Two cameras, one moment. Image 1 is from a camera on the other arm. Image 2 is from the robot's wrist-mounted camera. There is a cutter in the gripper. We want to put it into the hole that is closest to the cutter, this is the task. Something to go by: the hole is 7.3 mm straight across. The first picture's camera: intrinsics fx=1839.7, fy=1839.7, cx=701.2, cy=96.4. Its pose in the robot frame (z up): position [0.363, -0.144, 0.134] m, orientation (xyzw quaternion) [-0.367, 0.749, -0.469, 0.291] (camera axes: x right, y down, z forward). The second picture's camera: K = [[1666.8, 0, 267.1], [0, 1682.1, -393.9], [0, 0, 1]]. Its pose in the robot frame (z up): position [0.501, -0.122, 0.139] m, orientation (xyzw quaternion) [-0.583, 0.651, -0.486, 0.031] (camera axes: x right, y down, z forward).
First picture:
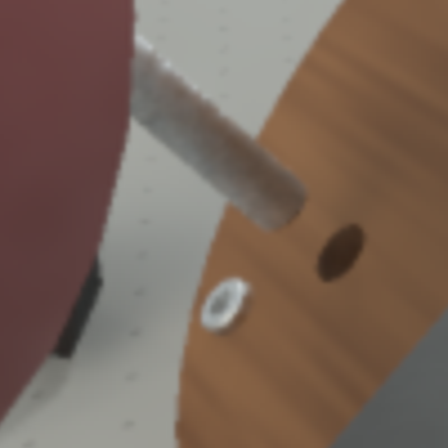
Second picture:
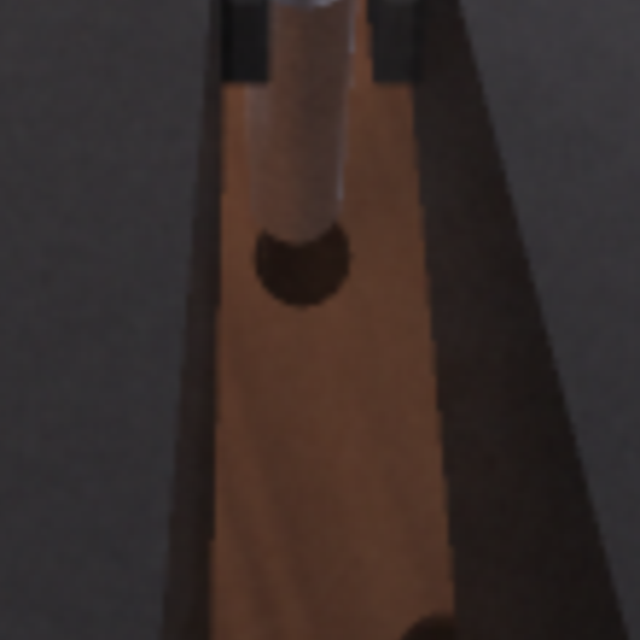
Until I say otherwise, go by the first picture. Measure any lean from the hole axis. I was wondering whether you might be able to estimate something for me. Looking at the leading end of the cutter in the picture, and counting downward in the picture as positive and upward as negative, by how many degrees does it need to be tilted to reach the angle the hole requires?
-6°
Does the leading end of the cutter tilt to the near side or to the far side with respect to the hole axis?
near side
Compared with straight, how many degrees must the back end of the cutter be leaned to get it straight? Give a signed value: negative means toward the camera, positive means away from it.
-2°
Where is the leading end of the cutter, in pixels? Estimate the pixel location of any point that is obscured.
(287, 210)
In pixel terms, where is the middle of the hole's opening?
(340, 253)
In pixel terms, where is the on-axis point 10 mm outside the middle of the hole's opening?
(275, 208)
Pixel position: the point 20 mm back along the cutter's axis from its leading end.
(157, 96)
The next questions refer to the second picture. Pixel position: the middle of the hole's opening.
(302, 256)
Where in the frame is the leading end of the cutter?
(295, 200)
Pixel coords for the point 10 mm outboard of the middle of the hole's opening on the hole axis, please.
(293, 210)
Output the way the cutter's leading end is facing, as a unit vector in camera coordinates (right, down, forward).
[0.00, 0.67, 0.74]
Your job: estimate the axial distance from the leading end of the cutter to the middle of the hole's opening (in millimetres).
8 mm
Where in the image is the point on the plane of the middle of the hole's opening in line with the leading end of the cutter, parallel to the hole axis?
(301, 235)
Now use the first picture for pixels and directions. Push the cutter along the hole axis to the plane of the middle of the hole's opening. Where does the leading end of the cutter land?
(337, 245)
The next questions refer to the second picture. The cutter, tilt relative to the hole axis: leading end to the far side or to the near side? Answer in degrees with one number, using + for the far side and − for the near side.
-3
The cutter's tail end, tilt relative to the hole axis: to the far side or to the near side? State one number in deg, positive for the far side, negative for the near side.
3
